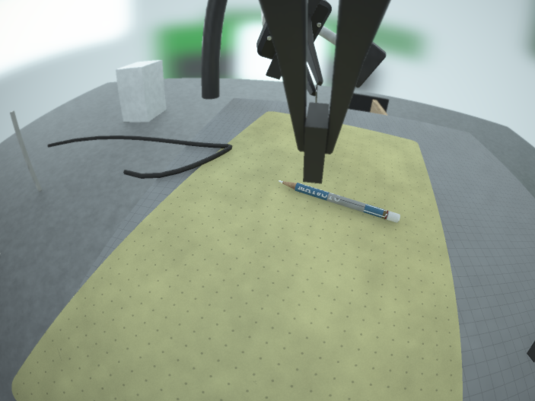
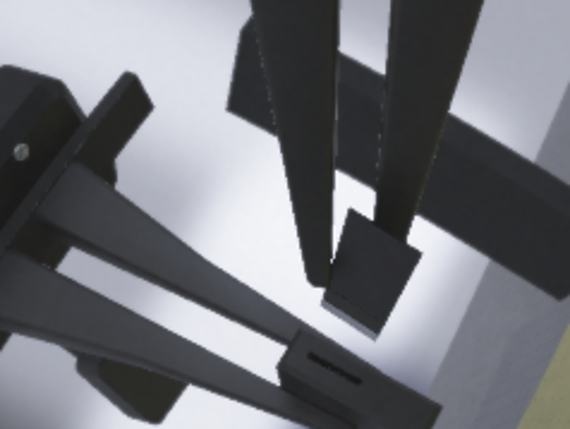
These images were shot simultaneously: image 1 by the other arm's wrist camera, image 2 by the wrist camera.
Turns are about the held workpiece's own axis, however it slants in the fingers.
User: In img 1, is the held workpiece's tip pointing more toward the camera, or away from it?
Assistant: Toward
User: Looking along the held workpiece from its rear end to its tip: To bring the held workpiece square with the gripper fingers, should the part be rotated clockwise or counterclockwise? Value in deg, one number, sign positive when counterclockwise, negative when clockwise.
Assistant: 27.2
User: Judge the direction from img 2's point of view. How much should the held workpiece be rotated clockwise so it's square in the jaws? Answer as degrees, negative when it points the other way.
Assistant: -27.2
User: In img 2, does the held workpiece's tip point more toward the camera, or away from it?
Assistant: Away
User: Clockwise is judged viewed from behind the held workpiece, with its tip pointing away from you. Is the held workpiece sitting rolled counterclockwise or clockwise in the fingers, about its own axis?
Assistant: Clockwise
